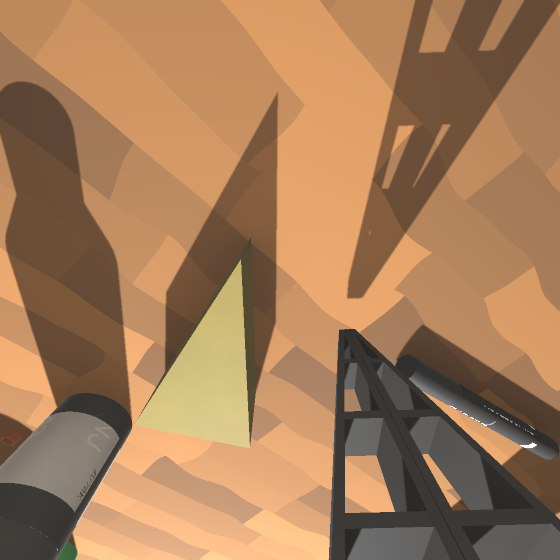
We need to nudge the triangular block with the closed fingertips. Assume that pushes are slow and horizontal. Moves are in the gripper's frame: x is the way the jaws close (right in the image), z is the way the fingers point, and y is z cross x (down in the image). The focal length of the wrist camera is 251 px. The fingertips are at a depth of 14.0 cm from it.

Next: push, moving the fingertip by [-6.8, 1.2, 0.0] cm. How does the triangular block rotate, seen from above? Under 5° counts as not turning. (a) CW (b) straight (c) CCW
b
